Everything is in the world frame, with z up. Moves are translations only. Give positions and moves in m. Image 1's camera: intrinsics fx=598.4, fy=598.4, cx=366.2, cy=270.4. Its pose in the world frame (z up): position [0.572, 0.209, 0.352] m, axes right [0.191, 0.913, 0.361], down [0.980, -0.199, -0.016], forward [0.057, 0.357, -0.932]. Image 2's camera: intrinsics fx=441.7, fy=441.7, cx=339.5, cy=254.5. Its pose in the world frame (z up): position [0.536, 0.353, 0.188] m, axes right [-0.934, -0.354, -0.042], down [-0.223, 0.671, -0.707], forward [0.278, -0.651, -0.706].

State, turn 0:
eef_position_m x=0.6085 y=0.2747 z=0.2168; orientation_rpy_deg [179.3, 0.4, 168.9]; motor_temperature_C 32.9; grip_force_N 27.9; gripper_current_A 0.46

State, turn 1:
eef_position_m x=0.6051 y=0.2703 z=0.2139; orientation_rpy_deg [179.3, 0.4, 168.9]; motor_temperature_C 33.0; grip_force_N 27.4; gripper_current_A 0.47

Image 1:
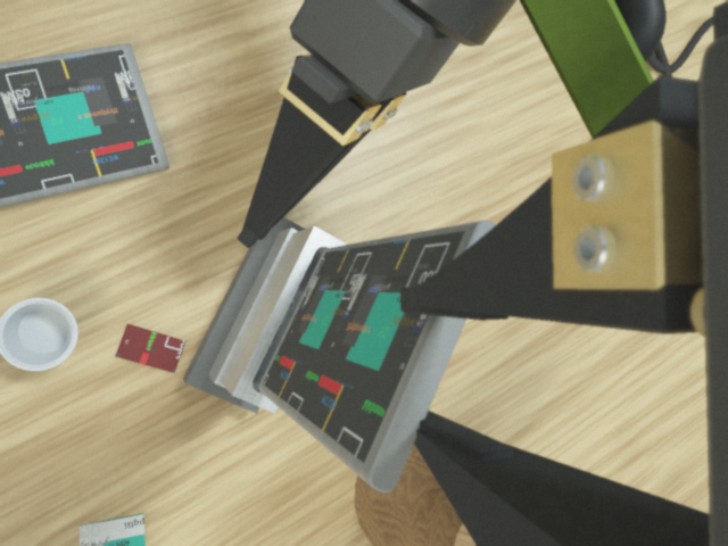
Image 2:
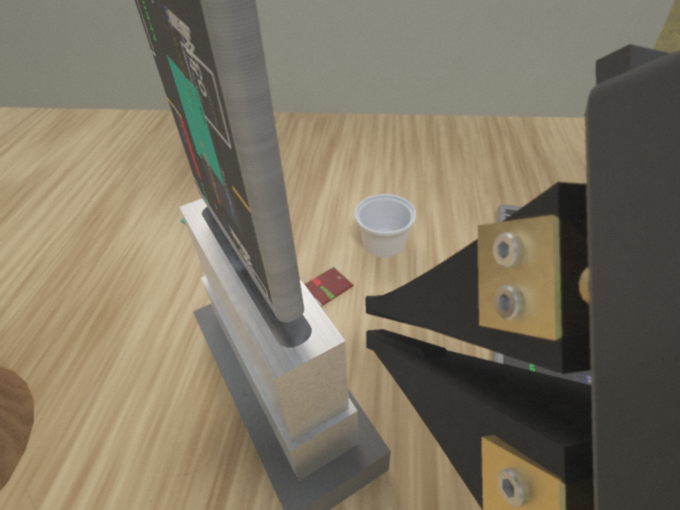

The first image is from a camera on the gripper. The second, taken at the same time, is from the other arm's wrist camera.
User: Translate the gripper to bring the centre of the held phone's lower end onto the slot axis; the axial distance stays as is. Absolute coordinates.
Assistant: x=0.6051 y=0.2706 z=0.2139
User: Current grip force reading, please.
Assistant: 27.4 N
